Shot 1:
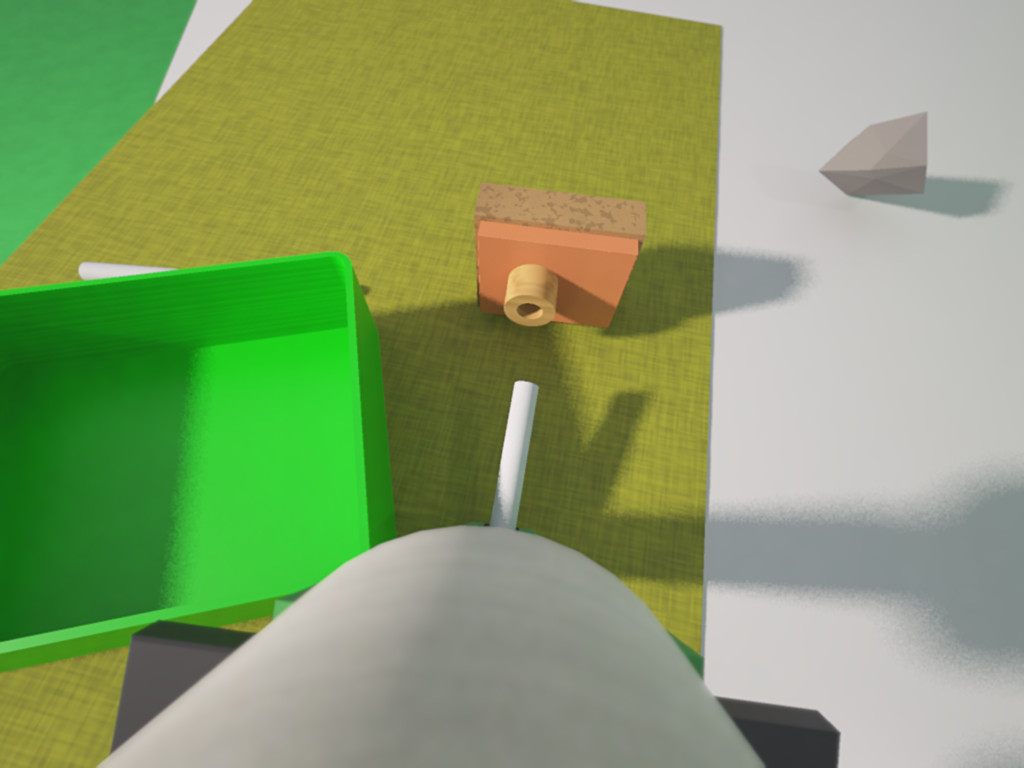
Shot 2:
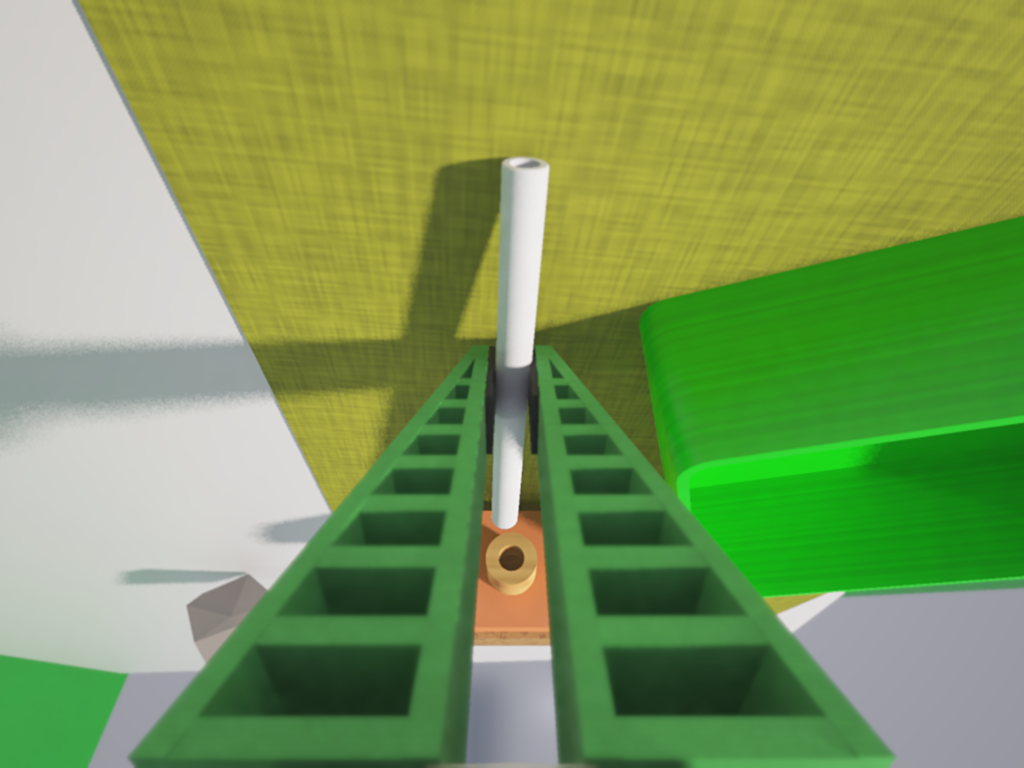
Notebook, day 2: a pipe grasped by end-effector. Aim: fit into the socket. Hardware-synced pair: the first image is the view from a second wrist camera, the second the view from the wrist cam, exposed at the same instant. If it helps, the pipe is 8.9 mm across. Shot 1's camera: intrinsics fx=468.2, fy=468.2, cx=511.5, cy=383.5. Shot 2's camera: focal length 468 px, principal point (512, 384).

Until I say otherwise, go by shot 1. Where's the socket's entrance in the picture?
(529, 311)
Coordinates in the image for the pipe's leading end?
(526, 385)
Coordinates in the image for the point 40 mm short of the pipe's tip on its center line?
(508, 493)
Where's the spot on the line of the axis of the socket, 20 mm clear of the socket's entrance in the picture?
(524, 354)
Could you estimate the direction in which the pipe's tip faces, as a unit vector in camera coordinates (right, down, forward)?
[0.17, -0.95, 0.27]
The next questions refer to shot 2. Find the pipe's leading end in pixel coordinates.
(504, 517)
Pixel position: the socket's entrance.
(511, 557)
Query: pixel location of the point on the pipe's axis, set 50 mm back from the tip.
(510, 414)
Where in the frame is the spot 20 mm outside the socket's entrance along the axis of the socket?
(511, 539)
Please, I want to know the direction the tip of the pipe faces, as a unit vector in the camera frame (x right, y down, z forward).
[-0.04, 0.76, 0.65]
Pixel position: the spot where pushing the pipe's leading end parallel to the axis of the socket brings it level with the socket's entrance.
(505, 547)
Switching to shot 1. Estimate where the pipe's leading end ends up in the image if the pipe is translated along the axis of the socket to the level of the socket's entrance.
(534, 317)
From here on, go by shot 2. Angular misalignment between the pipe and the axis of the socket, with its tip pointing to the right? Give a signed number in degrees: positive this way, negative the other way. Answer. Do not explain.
-3
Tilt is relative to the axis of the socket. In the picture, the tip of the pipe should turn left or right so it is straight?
right
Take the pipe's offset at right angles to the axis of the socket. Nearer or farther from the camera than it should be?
farther
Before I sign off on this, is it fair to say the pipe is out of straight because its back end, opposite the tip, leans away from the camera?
Yes
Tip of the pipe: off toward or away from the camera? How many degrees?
Toward, 11°
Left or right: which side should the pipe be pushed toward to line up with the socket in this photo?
right
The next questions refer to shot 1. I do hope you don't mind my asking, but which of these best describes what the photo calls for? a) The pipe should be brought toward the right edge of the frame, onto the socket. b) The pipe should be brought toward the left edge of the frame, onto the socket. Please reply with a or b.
b
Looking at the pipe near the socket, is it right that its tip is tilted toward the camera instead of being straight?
Yes
